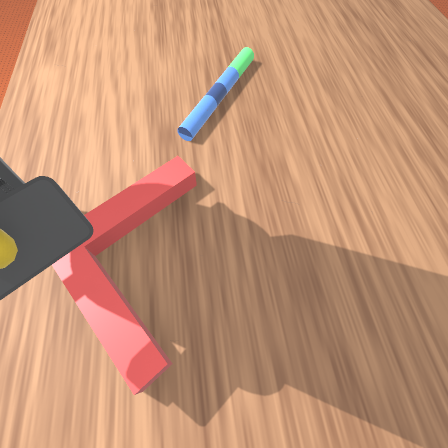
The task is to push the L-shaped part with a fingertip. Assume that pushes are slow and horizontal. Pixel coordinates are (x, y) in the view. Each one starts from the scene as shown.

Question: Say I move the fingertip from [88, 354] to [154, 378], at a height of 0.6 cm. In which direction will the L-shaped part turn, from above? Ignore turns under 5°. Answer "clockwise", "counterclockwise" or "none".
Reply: counterclockwise

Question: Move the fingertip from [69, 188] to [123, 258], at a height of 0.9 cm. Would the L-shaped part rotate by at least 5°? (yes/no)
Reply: no

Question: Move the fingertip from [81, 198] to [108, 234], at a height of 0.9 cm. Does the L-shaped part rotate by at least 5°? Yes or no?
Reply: No

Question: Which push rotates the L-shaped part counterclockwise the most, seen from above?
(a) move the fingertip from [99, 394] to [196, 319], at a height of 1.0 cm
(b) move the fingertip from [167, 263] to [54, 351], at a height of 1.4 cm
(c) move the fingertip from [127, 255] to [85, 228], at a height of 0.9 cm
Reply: (a)

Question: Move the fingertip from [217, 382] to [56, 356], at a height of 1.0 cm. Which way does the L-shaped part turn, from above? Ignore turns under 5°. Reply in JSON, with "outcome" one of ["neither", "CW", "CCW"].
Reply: {"outcome": "CW"}

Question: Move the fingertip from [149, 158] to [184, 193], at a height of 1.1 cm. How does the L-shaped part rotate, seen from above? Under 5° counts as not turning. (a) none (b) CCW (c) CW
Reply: c

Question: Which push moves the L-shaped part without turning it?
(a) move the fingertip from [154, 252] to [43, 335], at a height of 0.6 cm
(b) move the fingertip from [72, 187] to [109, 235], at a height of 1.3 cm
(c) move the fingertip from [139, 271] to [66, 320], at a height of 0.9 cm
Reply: (b)
